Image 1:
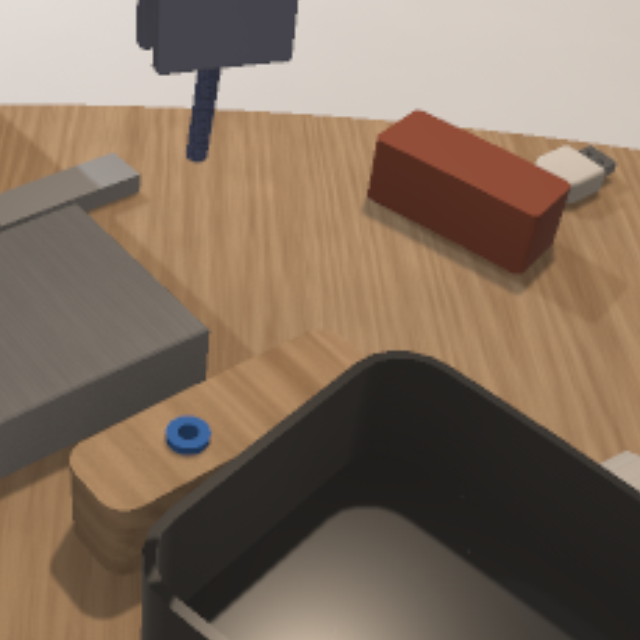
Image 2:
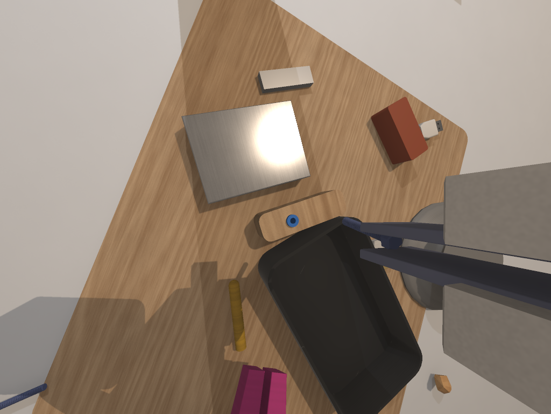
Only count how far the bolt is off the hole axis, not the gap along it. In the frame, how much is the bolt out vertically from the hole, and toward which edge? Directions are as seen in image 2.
4 mm, toward the top edge

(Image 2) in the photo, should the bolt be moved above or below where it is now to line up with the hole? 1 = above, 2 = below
2

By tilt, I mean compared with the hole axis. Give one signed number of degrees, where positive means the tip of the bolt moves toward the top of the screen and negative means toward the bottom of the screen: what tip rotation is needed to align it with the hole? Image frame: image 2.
-10

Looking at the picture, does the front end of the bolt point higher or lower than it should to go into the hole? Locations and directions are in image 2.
higher
